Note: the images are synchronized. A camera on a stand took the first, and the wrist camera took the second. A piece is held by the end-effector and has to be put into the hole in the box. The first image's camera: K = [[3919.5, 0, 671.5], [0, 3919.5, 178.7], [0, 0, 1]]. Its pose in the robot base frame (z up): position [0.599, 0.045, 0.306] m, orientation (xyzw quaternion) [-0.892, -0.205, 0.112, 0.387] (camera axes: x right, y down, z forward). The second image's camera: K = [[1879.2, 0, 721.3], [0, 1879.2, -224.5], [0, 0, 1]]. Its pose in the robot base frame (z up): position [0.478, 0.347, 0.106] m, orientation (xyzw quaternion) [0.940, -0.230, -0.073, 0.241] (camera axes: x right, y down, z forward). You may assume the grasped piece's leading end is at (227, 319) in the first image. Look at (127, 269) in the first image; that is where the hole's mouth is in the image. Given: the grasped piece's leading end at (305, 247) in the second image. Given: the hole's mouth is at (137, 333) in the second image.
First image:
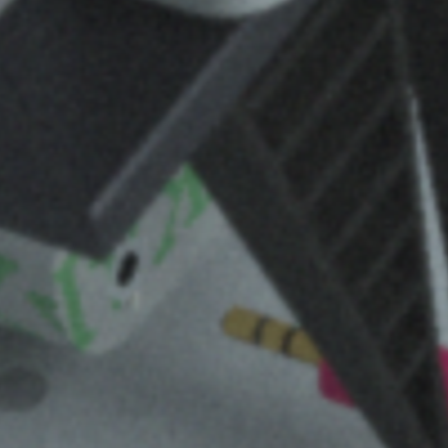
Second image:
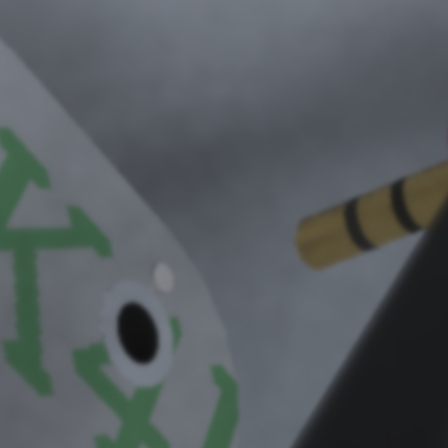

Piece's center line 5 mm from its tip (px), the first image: (268, 332)
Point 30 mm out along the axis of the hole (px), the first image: (368, 351)
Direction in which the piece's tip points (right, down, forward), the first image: [-0.89, -0.28, 0.36]
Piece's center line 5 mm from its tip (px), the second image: (370, 221)
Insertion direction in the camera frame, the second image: [-0.88, 0.40, 0.25]
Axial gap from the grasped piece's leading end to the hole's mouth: 12.6 mm
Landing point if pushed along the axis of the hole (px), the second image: (149, 310)
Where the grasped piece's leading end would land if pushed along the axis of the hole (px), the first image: (128, 285)

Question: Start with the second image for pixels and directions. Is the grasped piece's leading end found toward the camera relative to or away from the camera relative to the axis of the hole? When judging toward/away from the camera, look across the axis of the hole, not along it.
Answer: Away

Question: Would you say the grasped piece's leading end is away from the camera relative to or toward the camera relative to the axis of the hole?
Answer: Away

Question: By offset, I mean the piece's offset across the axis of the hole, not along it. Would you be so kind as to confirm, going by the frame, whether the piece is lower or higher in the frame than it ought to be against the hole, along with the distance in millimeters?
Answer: Higher, 1.1 mm

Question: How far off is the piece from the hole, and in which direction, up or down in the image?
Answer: 1.1 mm up
